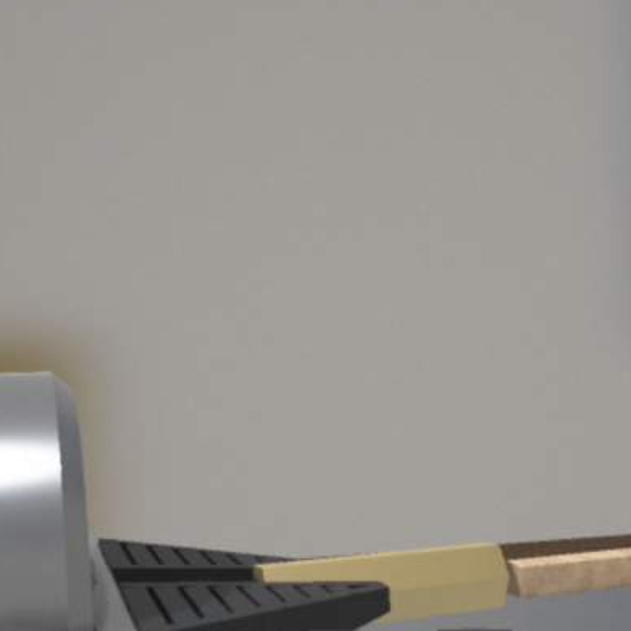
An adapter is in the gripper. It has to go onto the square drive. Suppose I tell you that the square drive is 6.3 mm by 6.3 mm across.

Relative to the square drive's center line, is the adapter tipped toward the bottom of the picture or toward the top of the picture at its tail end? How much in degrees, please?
0°
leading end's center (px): (494, 574)
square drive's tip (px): (512, 579)
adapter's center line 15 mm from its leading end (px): (423, 582)
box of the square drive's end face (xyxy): [504, 560, 520, 599]
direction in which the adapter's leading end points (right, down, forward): [0.94, -0.04, 0.35]
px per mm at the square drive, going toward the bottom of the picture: 5.3
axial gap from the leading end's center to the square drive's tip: 2.6 mm
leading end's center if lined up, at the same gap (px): (500, 580)
